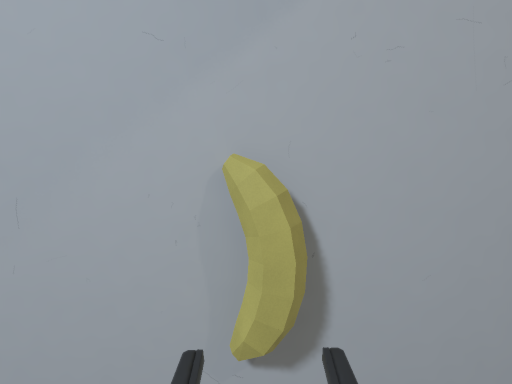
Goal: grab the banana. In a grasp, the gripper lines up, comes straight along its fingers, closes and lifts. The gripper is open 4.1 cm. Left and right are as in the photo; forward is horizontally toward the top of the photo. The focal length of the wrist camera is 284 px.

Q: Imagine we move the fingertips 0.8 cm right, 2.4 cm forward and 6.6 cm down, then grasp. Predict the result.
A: It's held firmly, and lifts cleanly.

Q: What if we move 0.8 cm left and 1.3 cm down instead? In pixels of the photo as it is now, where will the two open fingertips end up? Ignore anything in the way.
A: (188, 336) and (293, 334)

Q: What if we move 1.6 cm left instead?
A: (157, 354) and (275, 352)

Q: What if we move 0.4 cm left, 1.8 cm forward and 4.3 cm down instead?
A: (212, 269) and (294, 267)

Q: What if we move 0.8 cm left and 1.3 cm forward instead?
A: (181, 317) and (299, 315)
